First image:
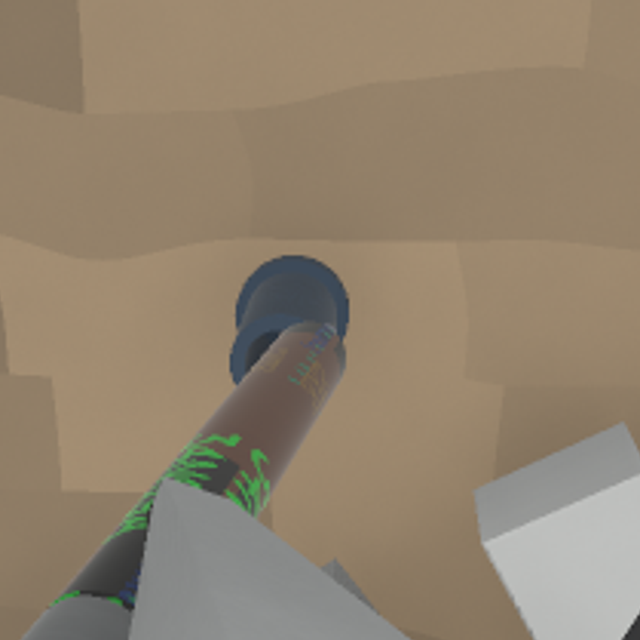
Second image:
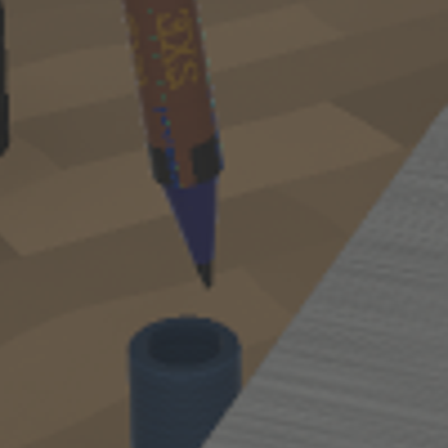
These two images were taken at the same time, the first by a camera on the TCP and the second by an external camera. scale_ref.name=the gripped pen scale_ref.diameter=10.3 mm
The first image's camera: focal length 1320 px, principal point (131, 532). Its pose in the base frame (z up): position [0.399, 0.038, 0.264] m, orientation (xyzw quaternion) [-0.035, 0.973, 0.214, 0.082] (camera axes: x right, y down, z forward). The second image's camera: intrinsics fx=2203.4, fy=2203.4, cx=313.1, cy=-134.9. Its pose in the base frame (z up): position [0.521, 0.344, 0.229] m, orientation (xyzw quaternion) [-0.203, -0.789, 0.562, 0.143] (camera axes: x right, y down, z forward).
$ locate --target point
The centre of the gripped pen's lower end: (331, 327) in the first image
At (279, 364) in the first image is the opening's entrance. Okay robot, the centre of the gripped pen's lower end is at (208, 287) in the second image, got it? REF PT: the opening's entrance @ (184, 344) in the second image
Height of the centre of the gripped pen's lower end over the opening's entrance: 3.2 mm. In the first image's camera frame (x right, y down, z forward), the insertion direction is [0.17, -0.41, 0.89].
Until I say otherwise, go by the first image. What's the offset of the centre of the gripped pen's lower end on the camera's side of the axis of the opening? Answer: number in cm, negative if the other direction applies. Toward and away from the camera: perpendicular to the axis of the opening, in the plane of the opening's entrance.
0.82

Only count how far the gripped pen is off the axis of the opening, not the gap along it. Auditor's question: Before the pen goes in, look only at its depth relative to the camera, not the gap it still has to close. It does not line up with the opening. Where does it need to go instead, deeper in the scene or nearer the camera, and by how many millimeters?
Deeper in the scene, 8.2 mm

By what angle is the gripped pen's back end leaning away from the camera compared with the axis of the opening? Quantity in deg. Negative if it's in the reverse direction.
-1

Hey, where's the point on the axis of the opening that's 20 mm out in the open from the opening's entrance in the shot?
(269, 406)

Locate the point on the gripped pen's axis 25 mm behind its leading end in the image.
(301, 369)

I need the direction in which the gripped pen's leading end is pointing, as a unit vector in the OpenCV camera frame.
[0.30, -0.36, 0.88]

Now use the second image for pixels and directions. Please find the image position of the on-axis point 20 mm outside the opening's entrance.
(181, 216)

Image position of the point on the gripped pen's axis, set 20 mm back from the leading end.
(187, 164)

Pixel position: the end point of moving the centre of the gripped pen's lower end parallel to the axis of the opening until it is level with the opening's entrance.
(208, 306)

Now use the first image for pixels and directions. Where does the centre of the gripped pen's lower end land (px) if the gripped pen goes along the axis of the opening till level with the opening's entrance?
(332, 321)

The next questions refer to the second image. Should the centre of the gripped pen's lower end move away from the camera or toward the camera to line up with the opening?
toward

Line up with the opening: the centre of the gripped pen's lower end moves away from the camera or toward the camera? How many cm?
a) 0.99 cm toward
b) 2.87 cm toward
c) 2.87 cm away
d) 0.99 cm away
a
